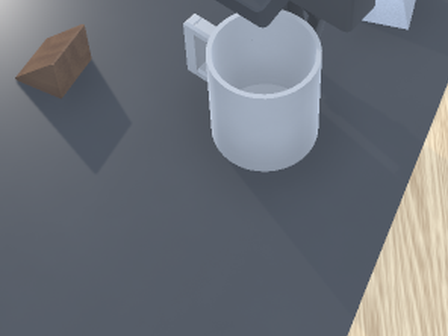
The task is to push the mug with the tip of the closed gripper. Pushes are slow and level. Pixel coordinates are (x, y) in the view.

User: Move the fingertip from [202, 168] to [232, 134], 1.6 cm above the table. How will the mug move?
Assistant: It slides along with almost no turn.
